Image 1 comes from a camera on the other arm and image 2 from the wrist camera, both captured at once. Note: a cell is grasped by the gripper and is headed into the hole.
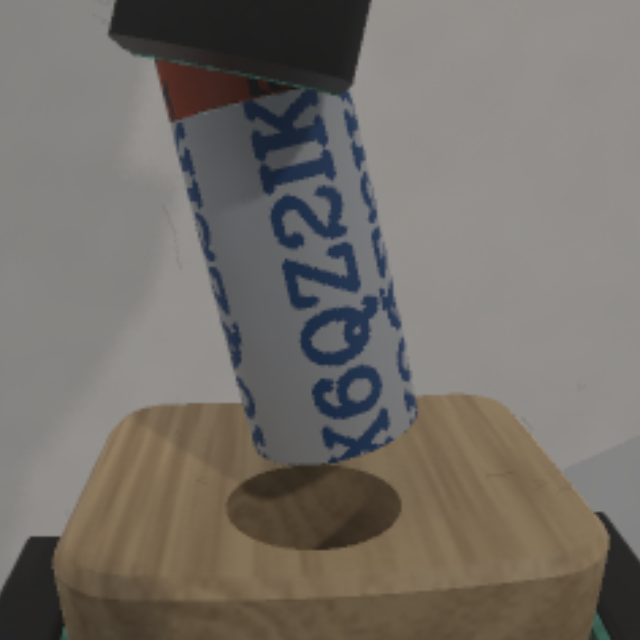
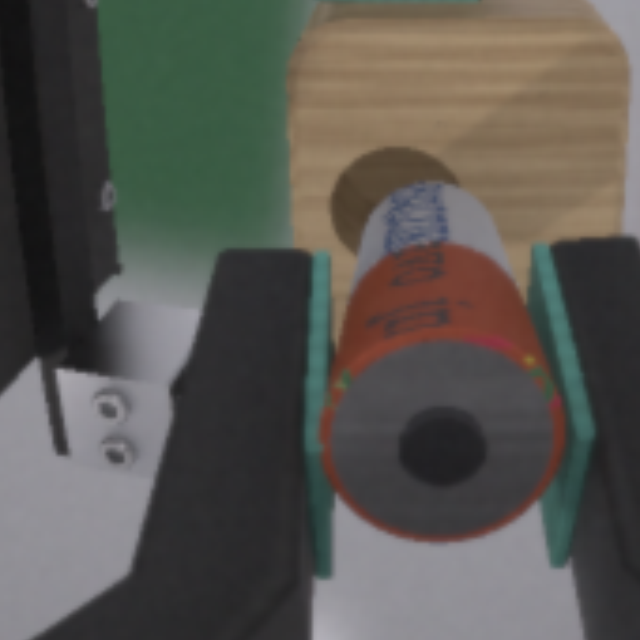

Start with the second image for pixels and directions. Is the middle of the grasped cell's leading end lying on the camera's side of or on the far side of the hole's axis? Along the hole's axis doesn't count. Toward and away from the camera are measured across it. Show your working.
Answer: The second image: leading end at (430, 247), hole at (397, 209)
The first image: leading end at (336, 428), hole at (313, 503)
Let g be the gap along the axis, d the offset away from the second image's camera, and s the offset to the right in the second image
s ≈ 3.6 mm
In the second image it looks 3.8 mm out along the axis: 0.39 g + 0.92 d - 0.04 s = 3.8
In the first image it looks 6.3 mm out along the axis: 0.87 g + 0.02 d + 0.49 s = 6.3
Solving: g = 5.2 mm, d = 2.1 mm
=> far side
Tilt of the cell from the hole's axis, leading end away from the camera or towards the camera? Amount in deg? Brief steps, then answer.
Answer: If it were straight, the cell would be seen about 25° from end-on
It's seen about 13° from end-on
Its rear end leans 25 - 13 = 12° towards the camera, so its leading end points away from the camera
=> away, 12 deg
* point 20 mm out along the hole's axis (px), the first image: (310, 266)
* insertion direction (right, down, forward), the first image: [0.03, 0.97, 0.23]
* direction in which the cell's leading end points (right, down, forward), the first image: [0.23, 0.95, 0.21]
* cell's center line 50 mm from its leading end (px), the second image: (442, 442)
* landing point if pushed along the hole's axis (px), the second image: (429, 227)
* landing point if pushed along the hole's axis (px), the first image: (335, 482)
